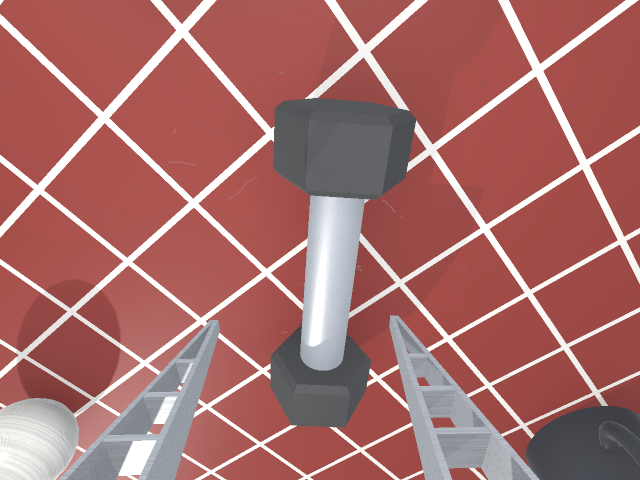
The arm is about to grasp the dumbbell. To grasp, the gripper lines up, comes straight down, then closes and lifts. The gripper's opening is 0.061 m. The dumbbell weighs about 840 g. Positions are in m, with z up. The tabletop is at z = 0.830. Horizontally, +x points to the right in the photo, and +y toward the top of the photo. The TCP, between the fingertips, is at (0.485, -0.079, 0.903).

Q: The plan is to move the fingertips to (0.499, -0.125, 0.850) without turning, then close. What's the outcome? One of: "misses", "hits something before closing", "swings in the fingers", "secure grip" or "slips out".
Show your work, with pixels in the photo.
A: Open fingertips: (279, 326) and (391, 323)
Their height above the table: 0.020 m
Way in: clear.
The fingers overlap it by 0.016 m from their tips.
Width at the pads: 0.024 m
Once gripped, the pads press on it head-on.
Weight: about 840 g
Center of mass: (329, 278), 0.034 m horizontally from the middle of where it's gripped
That's more twist than the pads can resist.
Answer: swings in the fingers

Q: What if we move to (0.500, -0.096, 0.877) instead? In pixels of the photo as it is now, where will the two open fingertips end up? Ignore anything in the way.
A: (272, 316) and (410, 313)

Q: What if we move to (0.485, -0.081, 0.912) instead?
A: (213, 347) and (394, 343)

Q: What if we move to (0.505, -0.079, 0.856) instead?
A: (286, 259) and (415, 256)

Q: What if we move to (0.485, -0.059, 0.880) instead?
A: (227, 245) and (383, 241)

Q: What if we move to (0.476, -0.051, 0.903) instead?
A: (179, 257) and (370, 252)

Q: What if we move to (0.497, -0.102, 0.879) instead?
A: (267, 331) and (404, 327)

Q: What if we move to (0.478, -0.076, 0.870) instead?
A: (220, 268) and (360, 265)

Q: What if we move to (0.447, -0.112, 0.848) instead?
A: (180, 305) and (294, 303)
